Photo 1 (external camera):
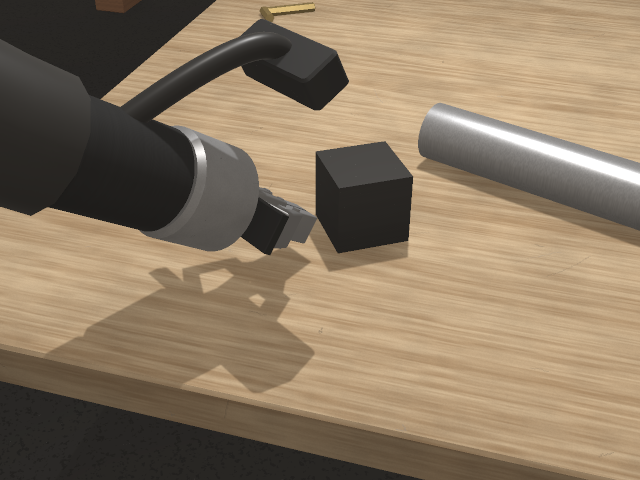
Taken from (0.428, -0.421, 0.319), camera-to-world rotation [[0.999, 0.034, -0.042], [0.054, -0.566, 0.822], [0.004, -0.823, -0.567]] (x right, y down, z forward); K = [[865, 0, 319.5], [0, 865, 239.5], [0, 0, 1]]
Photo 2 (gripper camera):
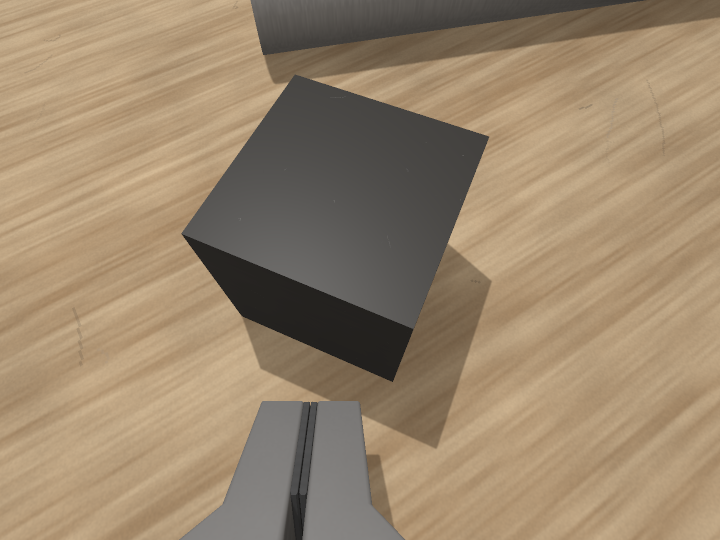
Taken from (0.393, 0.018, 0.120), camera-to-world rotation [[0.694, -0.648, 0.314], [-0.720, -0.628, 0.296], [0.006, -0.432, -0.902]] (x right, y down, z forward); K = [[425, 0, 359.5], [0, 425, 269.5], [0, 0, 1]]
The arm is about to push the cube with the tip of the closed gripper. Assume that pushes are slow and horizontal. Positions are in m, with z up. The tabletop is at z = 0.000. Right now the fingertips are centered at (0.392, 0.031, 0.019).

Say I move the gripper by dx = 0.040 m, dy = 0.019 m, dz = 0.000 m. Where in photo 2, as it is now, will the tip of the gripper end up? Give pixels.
(372, 264)

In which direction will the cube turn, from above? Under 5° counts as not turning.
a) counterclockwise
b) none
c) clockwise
a

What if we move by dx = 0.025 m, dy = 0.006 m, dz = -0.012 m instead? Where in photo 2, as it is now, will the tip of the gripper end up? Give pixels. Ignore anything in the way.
(369, 347)
